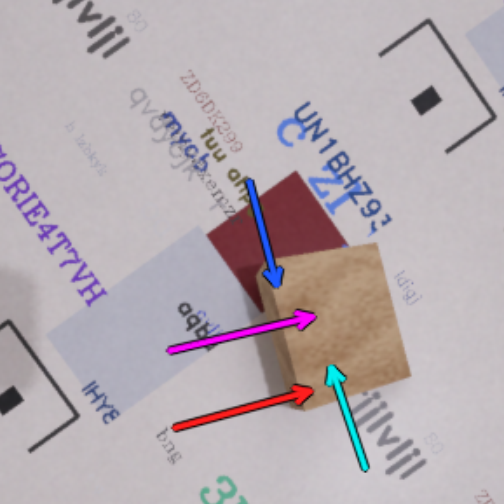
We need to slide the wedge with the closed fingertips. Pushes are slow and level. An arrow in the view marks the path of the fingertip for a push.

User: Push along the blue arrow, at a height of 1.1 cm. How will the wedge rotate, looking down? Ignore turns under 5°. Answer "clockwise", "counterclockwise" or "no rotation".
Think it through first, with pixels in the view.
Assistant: The push goes from [249, 181] to [276, 284].
In the view, it goes mostly down.
The center of mass is at [322, 328].
The push's line passes left of the center of mass.
Pushing down, left of the center of mass, turns it counterclockwise.
Answer: counterclockwise
